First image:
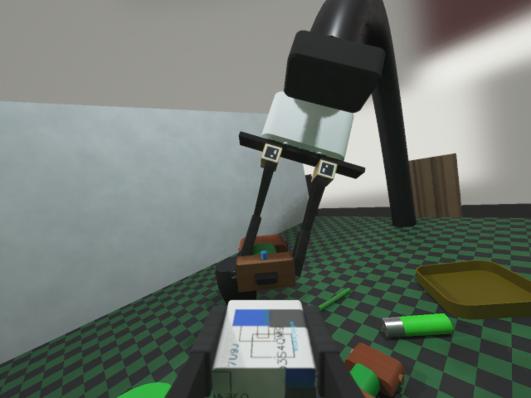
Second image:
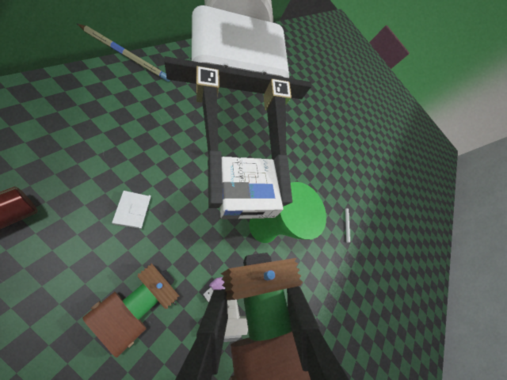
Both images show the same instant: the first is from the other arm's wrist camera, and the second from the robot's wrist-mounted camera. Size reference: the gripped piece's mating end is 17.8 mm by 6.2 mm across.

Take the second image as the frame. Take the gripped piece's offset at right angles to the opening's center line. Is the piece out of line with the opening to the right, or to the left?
left
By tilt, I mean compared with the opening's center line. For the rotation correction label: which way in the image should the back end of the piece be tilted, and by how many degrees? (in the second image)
Left, 3.5°
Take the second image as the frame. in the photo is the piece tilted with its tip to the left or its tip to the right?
left
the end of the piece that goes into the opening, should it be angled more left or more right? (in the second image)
right
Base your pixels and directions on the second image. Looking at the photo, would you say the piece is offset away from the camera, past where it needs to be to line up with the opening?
No
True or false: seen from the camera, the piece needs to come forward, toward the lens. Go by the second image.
False
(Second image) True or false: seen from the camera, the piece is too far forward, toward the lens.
True
